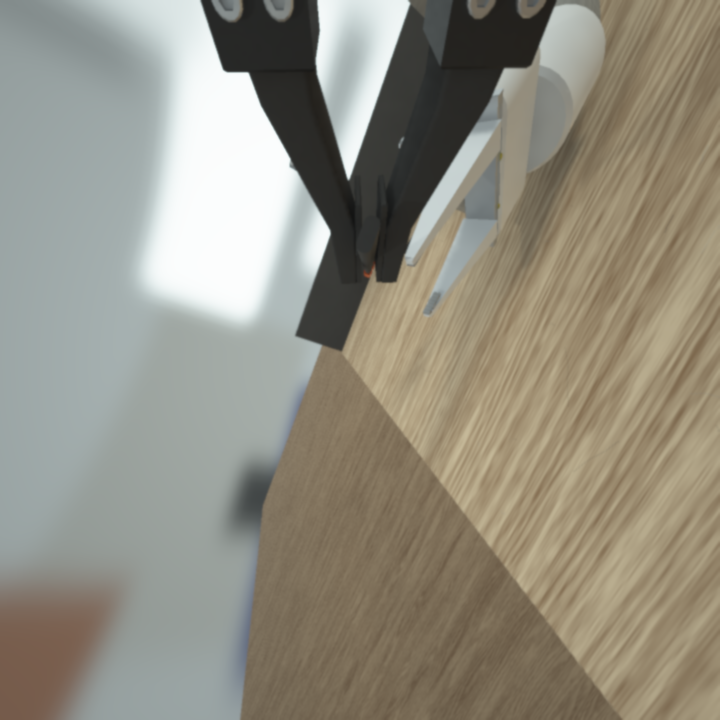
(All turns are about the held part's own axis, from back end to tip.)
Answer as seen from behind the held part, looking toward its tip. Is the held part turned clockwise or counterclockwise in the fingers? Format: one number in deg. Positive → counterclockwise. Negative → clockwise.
-23
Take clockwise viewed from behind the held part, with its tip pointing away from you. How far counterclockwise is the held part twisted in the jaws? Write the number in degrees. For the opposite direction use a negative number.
-23
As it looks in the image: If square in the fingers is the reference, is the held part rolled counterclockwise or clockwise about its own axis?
Clockwise
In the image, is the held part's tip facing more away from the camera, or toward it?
Away
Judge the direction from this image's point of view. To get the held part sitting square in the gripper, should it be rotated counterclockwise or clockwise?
Counterclockwise
